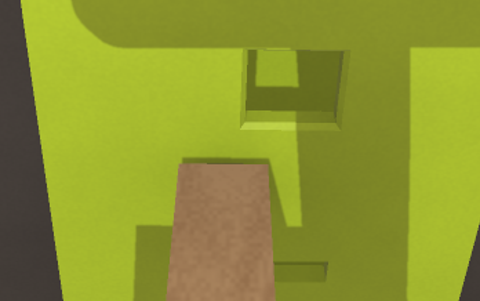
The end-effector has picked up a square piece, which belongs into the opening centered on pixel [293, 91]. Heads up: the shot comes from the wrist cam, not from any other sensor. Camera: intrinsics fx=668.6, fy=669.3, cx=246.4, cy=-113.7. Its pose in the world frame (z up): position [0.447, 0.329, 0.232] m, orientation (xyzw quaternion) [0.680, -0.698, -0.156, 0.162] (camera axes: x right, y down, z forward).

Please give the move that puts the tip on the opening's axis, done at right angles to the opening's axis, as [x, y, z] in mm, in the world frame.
[18.5, -11.2, 0.0]

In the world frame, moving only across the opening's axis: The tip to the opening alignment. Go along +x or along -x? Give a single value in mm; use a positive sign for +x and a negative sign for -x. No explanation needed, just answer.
18.5

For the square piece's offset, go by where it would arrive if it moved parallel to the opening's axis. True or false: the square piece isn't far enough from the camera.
False

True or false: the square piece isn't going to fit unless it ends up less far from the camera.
True

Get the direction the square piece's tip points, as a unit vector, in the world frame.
[0.00, 0.00, -1.00]
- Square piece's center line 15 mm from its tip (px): (221, 284)
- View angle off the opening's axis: 43°
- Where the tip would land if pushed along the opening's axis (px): (223, 180)
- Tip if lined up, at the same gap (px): (294, 102)
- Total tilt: 0°
